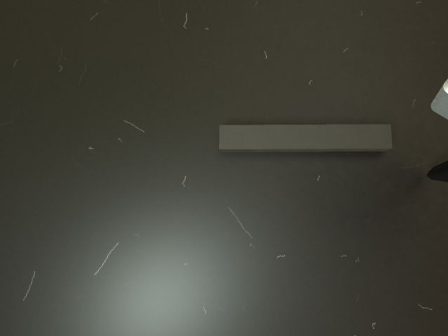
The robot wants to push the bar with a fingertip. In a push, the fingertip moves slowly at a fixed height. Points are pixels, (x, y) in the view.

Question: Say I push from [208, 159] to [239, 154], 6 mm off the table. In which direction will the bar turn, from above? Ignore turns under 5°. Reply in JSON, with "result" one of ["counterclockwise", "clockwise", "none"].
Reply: {"result": "none"}
